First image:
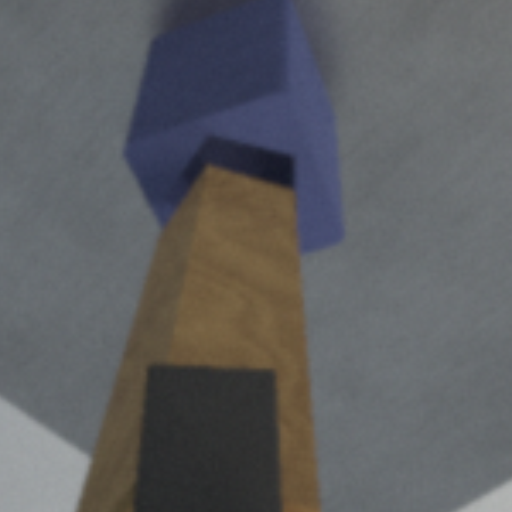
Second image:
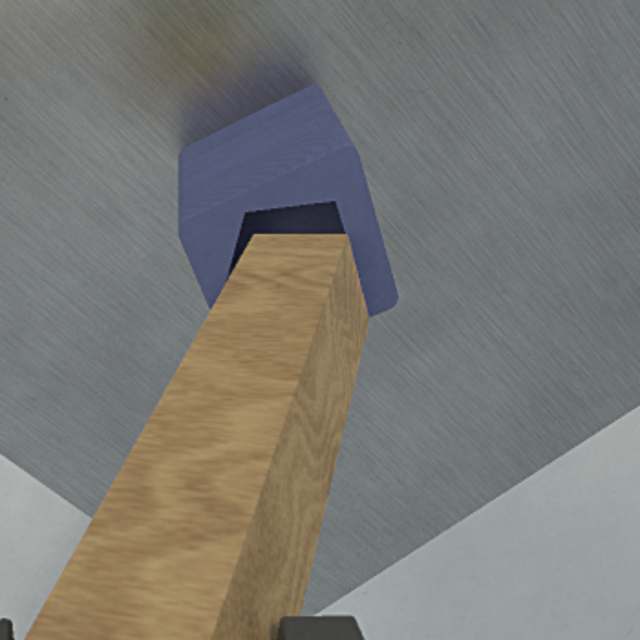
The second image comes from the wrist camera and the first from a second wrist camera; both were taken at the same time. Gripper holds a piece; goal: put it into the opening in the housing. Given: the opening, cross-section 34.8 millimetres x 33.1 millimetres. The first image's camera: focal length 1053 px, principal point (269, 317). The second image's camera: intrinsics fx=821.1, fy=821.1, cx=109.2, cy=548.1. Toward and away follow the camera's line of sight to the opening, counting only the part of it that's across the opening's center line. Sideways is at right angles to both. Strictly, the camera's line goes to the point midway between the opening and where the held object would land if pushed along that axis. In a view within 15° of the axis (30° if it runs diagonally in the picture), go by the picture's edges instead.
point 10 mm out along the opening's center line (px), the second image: (294, 282)
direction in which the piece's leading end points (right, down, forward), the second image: [0.32, -0.62, 0.71]
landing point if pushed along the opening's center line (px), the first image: (236, 196)
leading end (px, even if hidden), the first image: (233, 233)

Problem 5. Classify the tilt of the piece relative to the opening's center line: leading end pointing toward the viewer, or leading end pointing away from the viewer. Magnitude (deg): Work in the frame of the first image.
away, 15 degrees

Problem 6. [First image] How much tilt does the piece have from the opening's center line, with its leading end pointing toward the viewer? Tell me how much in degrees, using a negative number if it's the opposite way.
-15
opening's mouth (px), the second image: (290, 266)
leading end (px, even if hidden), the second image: (298, 293)
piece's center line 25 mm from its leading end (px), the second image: (279, 339)
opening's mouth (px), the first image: (236, 195)
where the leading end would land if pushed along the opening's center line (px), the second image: (291, 266)
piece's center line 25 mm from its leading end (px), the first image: (230, 269)
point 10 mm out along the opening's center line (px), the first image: (235, 217)

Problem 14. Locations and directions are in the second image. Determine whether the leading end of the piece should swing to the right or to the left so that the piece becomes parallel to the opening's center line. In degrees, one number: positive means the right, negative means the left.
-14

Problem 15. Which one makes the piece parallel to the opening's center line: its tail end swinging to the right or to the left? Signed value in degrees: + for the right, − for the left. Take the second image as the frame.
14
